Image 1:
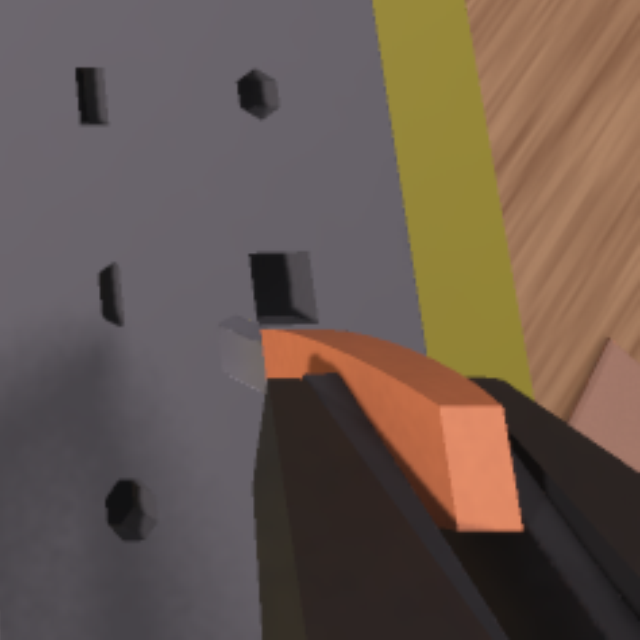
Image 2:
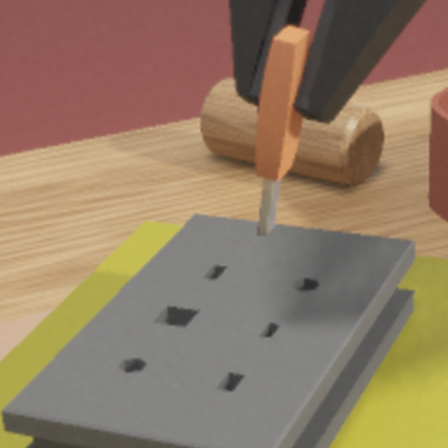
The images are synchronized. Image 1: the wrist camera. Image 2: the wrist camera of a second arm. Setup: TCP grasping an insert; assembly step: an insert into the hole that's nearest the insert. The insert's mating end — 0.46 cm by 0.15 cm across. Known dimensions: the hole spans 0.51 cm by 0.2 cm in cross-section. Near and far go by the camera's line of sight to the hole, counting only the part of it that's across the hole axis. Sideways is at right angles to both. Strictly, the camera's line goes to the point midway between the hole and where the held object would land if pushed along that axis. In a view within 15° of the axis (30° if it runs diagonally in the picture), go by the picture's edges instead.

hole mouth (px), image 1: [111, 294]
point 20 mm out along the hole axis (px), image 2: [264, 215]

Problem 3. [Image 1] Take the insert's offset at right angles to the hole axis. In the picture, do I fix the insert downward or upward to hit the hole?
Fix it upward in the picture.

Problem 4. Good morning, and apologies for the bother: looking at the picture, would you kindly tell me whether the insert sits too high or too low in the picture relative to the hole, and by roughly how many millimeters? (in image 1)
Too low, by 0.9 mm
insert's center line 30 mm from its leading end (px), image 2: [290, 44]

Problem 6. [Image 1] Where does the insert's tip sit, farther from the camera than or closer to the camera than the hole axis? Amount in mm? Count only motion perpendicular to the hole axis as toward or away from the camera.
farther, 0.6 mm
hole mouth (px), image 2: [269, 330]
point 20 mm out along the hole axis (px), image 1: [247, 340]

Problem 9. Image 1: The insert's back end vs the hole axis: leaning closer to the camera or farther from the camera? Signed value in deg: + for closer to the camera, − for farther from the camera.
9.4

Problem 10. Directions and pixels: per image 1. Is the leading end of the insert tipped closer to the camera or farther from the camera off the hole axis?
farther
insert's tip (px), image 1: [229, 347]
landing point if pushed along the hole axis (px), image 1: [115, 308]
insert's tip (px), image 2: [266, 230]
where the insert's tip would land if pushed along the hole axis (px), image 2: [270, 327]
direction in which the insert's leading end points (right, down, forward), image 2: [-0.09, 0.80, 0.59]

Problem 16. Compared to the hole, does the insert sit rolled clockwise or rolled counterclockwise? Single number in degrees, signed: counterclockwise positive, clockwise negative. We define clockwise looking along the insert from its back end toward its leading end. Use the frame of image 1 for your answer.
-0.6
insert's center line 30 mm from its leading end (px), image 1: [464, 460]
